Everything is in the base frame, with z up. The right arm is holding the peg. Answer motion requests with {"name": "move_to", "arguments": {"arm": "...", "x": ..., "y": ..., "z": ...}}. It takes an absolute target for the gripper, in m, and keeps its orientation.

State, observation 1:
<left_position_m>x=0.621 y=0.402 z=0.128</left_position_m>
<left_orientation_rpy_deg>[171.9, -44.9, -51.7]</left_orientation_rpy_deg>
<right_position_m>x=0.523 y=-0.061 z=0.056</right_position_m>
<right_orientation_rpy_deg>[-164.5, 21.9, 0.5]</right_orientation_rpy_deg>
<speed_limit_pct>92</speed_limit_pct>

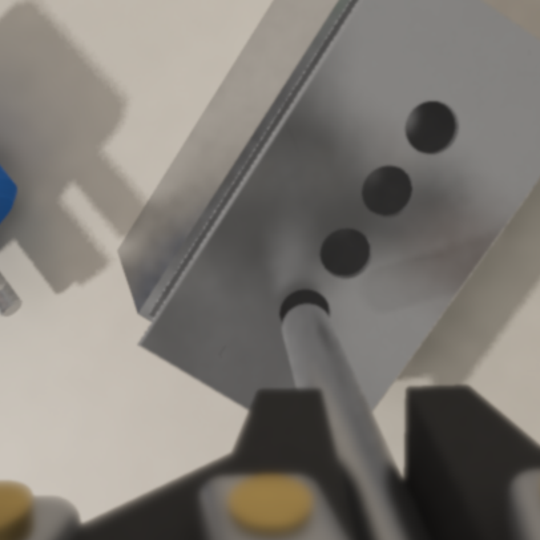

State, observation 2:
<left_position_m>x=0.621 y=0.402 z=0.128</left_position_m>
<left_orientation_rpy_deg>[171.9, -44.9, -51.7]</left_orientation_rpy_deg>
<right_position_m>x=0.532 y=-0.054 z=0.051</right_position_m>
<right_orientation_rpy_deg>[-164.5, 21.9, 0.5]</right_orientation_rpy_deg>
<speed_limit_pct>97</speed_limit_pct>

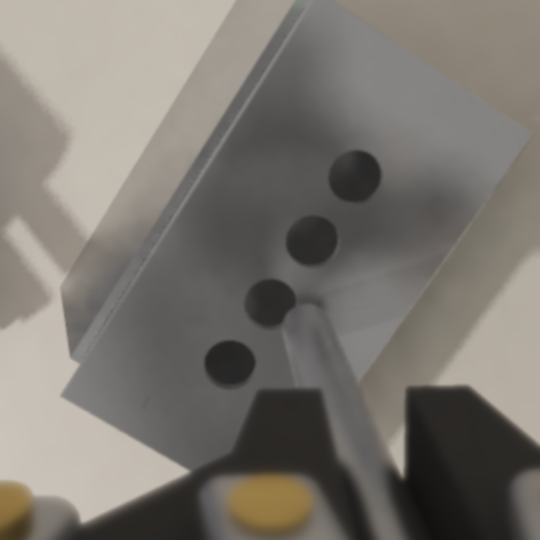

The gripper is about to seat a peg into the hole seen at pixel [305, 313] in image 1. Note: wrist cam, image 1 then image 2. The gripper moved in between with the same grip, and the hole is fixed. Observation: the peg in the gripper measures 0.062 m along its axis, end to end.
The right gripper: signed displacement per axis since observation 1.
x=0.009 y=0.007 z=-0.005
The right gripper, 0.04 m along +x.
{"name": "move_to", "arguments": {"arm": "right", "x": 0.572, "y": -0.054, "z": 0.051}}
